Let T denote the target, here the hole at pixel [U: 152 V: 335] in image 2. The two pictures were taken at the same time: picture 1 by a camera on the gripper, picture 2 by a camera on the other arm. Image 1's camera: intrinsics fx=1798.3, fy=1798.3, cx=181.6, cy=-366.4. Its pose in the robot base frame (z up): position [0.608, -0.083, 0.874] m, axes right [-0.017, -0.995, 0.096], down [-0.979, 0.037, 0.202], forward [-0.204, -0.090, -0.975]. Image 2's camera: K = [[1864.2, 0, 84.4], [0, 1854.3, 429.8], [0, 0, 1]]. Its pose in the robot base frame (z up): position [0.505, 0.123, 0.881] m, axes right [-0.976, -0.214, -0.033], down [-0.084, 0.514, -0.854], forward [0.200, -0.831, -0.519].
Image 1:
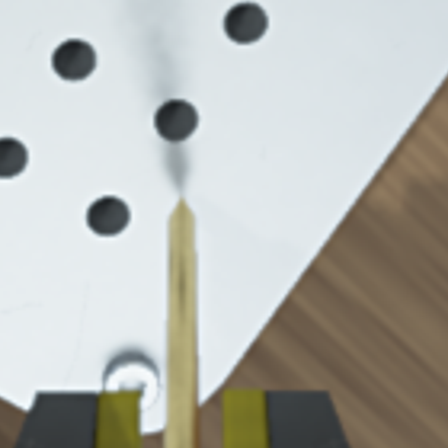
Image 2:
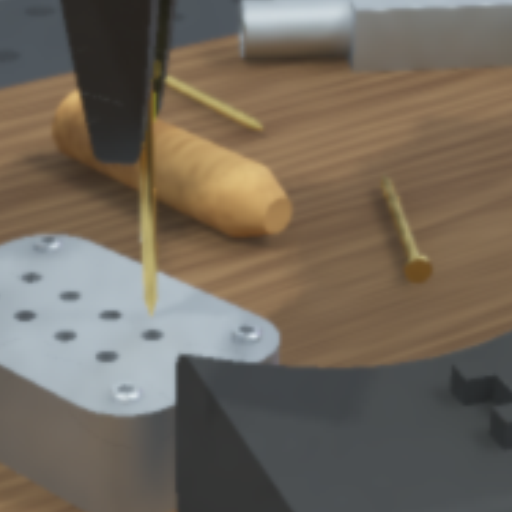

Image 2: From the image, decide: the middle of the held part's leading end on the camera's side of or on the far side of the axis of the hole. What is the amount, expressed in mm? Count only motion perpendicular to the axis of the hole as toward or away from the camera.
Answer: 5 mm to the far side

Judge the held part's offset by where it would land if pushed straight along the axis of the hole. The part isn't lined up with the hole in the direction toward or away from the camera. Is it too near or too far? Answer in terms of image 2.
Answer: Too far

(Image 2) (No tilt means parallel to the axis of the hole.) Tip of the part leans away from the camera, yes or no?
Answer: Yes

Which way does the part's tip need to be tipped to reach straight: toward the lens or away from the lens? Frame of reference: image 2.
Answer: Toward the lens, by 5°.

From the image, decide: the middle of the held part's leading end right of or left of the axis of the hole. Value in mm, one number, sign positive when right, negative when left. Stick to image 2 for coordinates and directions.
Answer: 0

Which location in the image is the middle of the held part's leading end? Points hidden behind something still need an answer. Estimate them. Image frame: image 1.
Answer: (182, 197)

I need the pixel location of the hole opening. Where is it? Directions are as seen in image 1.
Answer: (108, 216)

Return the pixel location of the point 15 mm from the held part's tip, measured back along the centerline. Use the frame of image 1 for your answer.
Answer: (182, 331)

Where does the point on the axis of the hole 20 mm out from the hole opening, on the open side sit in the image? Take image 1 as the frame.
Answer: (128, 402)

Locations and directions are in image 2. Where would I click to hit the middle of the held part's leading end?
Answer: (151, 316)

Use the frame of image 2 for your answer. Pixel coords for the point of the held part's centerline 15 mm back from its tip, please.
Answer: (148, 218)

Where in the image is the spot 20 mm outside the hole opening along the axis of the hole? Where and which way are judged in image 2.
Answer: (150, 195)

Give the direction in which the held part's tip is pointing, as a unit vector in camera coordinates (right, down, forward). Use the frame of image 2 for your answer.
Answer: [0.04, 0.80, 0.60]

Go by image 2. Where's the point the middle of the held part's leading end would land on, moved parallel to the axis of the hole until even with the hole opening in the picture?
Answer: (151, 317)

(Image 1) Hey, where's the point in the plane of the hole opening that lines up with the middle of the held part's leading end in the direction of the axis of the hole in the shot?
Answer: (181, 196)
